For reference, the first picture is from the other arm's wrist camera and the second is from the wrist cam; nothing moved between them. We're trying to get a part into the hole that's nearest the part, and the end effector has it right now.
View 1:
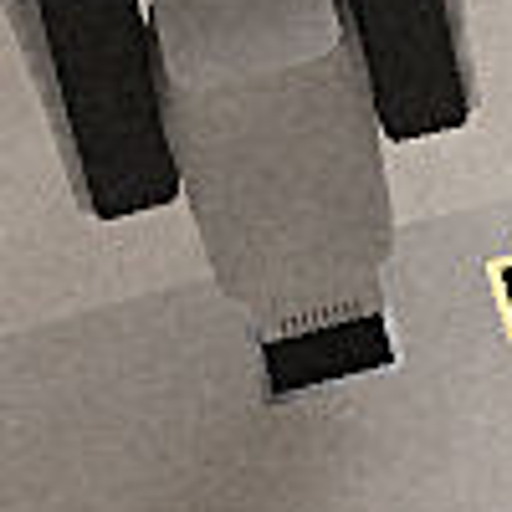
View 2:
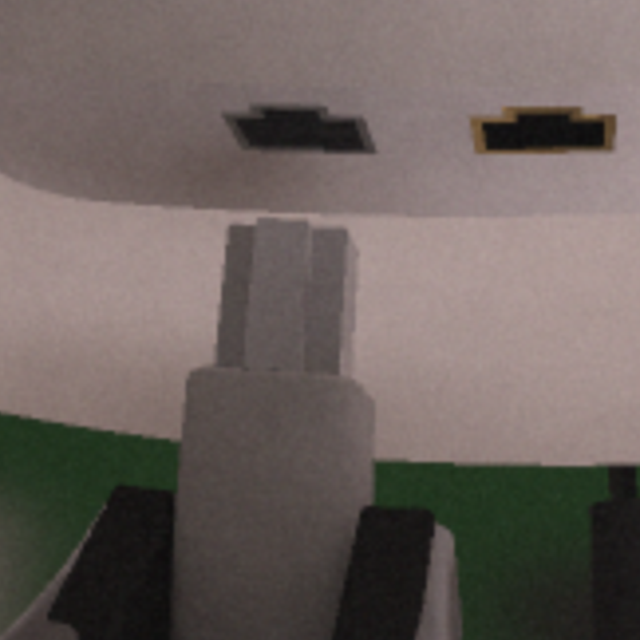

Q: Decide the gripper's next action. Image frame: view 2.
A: It's lined up and straight, so slide it straight in.
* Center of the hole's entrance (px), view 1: (325, 347)
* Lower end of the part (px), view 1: (316, 298)
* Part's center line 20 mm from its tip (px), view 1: (288, 192)
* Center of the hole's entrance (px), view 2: (300, 134)
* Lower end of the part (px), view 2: (294, 236)
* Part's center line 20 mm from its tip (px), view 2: (280, 436)
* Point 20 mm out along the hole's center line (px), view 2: (284, 323)
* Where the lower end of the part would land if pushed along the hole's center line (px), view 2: (303, 134)
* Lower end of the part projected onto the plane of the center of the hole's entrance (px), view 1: (329, 348)
